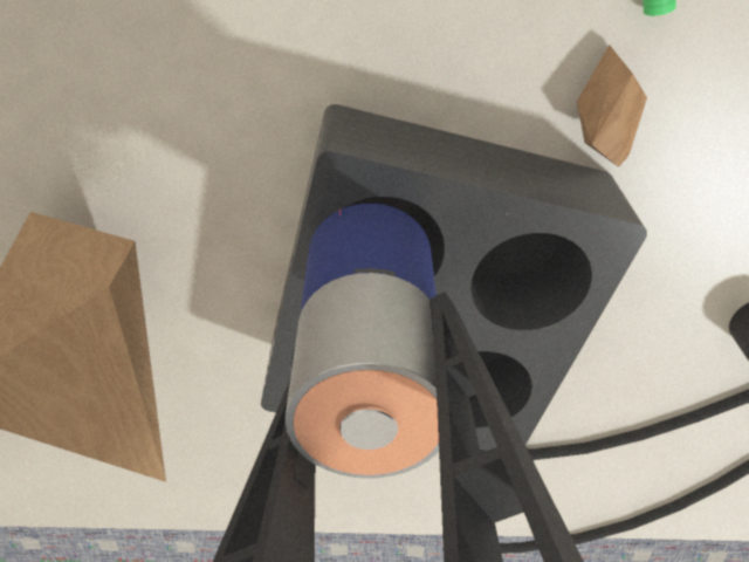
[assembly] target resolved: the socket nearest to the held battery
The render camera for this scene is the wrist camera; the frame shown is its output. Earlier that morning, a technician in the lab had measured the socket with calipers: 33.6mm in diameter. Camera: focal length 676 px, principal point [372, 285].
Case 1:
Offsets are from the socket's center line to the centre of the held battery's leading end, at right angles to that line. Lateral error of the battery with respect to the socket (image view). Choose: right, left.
Left
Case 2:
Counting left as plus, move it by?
-3.5 mm
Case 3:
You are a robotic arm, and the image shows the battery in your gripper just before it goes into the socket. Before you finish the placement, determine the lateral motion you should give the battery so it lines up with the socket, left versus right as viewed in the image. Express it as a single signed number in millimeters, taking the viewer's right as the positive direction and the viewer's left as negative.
+3.5 mm
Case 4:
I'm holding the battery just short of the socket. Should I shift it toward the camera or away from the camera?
I should shift it toward the camera.
